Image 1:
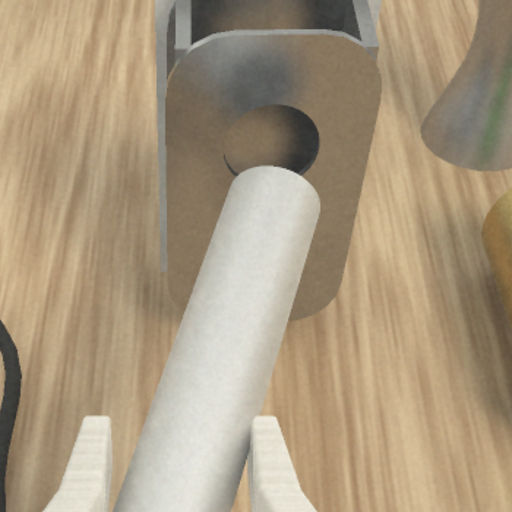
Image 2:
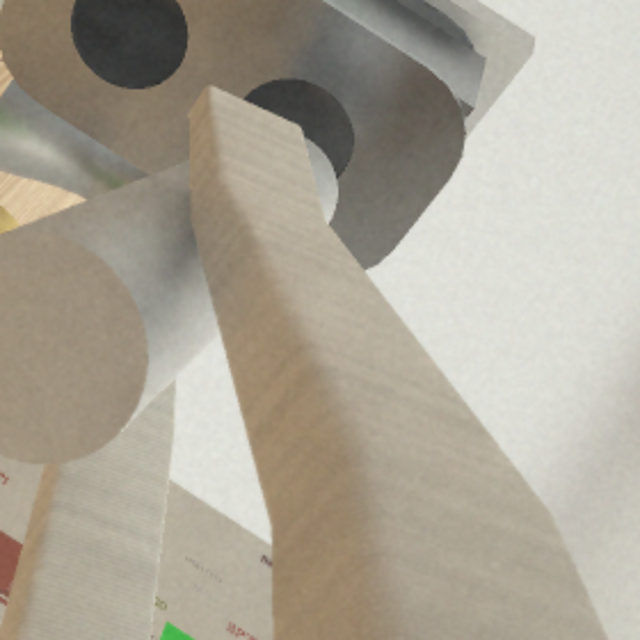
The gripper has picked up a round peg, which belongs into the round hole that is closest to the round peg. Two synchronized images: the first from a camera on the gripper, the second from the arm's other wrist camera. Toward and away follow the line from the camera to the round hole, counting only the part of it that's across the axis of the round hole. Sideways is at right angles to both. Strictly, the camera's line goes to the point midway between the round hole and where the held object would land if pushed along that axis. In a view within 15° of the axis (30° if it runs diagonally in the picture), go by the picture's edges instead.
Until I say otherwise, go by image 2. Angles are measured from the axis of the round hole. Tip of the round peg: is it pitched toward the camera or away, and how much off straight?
Away, 17.6°

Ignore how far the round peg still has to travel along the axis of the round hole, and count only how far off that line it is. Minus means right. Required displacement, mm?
2 mm

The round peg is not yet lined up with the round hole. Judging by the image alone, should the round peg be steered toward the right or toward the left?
Toward the left
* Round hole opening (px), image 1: (271, 148)
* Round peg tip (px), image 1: (274, 201)
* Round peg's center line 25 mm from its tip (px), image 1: (240, 304)
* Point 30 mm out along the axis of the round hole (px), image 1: (280, 246)
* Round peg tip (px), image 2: (277, 191)
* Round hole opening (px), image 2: (292, 136)
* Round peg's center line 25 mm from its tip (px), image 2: (241, 214)
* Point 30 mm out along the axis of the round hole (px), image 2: (247, 220)
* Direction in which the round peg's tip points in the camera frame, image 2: [0.28, -0.14, 0.95]
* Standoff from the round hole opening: 19 mm
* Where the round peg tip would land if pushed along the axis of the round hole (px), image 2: (303, 139)
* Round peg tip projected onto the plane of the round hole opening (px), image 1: (268, 141)

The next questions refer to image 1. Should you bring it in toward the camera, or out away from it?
Out away from it
